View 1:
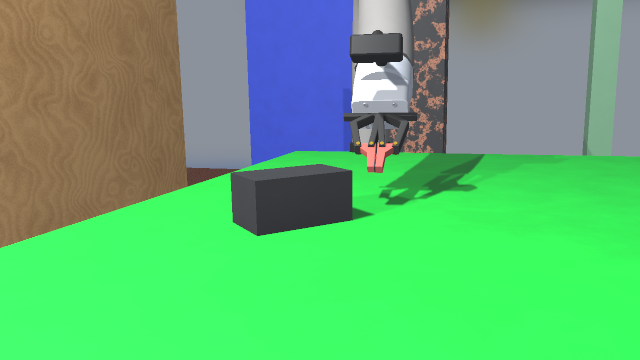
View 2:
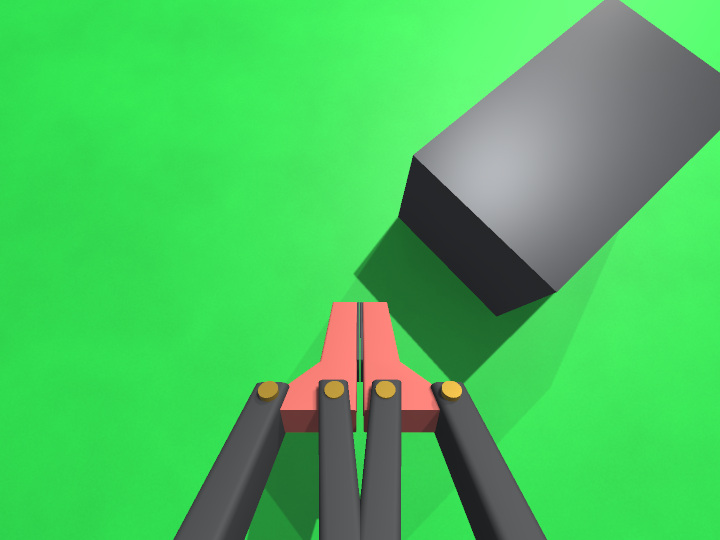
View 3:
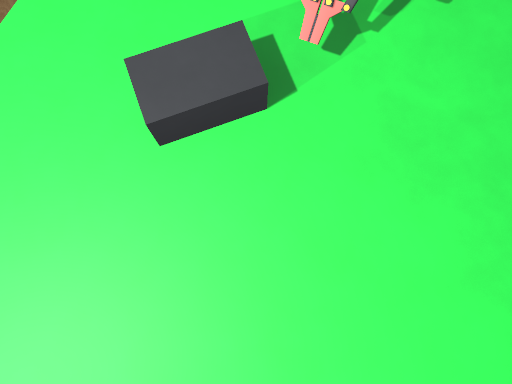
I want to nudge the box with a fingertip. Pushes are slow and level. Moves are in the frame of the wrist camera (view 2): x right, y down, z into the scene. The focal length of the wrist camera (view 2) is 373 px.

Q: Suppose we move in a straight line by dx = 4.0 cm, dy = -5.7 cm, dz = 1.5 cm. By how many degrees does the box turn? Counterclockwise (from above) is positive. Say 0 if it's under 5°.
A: -13
